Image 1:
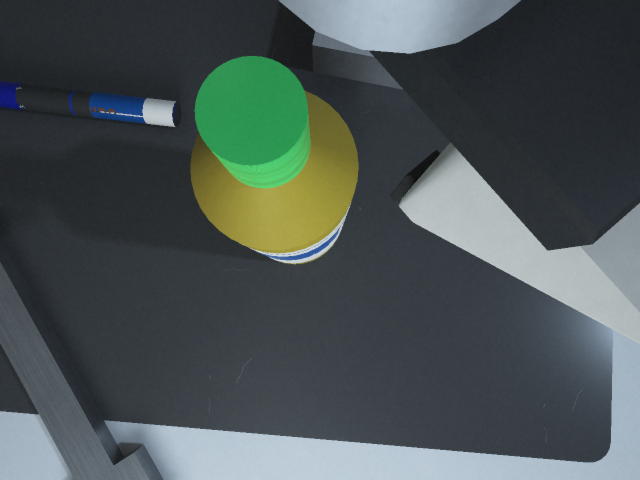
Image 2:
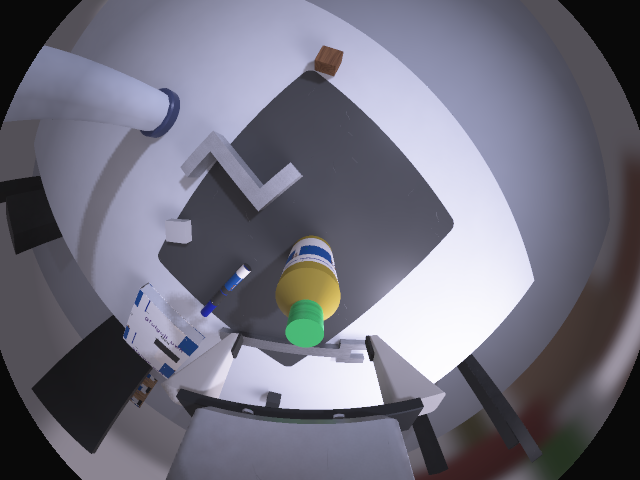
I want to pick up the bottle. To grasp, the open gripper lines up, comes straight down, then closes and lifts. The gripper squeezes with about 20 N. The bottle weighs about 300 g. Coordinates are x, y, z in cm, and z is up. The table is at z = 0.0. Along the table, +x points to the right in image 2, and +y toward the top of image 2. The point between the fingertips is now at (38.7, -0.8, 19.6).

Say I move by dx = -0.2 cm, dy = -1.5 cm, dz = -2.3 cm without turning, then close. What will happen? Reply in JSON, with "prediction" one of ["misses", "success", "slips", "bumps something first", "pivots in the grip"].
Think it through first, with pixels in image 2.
Open fingertips: (253, 333) and (355, 334)
Their height above the table: 17.3 cm
Way in: clear.
The fingers overlap it by 0.4 cm from their tips.
Width at the pads: 2.7 cm
Once gripped, the pads press on it about 5° from head-on.
Weight: about 300 g
Center of mass: (309, 275), 0.4 cm horizontally from the middle of where it's gripped
The pads can hold that.
Answer: {"prediction": "success"}
